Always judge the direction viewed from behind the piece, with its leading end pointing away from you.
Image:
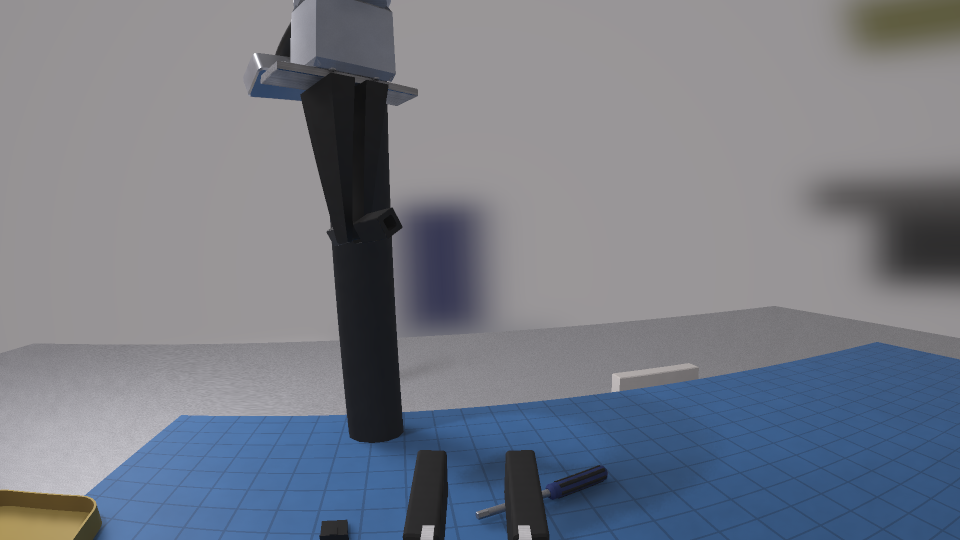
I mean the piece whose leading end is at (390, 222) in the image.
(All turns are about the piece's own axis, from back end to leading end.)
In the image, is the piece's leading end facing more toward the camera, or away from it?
toward
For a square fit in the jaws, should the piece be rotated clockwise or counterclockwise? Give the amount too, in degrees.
counterclockwise, 29°
